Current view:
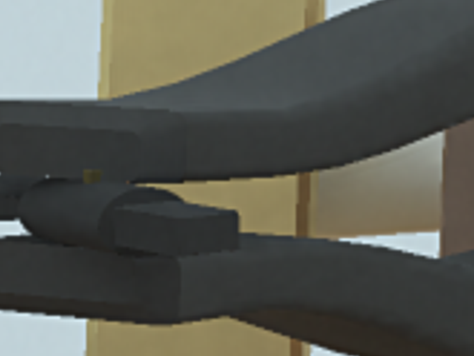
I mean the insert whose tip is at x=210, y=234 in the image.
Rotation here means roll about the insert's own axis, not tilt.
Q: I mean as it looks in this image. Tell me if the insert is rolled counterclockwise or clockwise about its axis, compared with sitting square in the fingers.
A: Counterclockwise
